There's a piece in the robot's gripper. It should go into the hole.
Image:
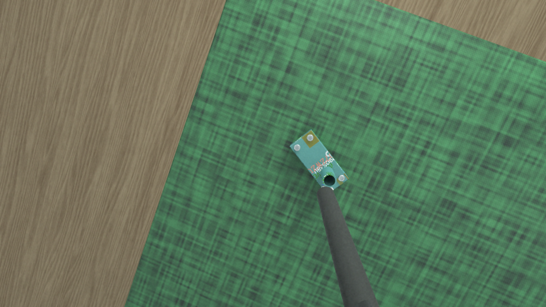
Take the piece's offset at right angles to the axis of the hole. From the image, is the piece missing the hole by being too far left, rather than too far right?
Yes
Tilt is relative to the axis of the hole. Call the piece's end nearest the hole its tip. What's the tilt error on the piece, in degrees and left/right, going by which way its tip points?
4° left
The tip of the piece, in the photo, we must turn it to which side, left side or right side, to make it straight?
right
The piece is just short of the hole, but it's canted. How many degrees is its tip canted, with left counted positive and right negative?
+4°
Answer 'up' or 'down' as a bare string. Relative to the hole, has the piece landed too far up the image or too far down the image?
up
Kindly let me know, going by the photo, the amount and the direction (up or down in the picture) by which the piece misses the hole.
Up, 17.1 mm
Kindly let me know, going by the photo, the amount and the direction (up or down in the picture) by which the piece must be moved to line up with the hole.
Down, 17.1 mm
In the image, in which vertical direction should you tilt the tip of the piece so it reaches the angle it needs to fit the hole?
Down
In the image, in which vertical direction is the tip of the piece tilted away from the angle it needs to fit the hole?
Up
